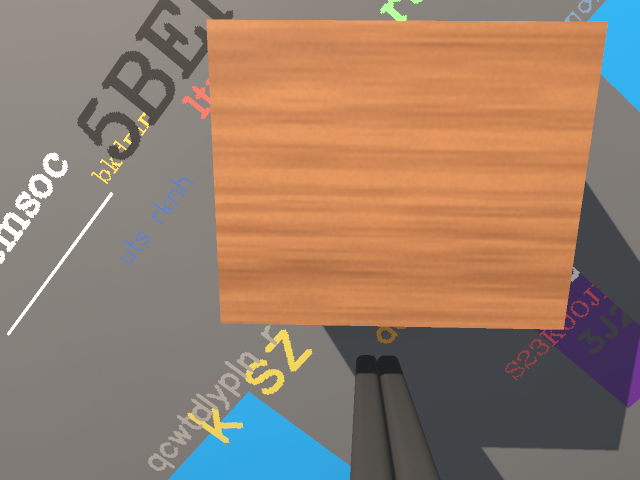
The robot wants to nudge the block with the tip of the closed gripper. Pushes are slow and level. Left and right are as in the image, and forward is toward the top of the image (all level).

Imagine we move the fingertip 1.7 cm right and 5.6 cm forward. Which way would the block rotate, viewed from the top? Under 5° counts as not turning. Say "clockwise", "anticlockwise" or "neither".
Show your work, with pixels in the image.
The push goes from (376, 380) to (462, 143).
In the image, it goes mostly up.
The center of mass is at (382, 159).
The push's line passes right of the center of mass.
Pushing up, right of the center of mass, turns it counterclockwise.
Answer: anticlockwise

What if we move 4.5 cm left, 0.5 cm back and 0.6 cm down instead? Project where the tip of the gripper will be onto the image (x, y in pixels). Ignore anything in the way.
(195, 384)
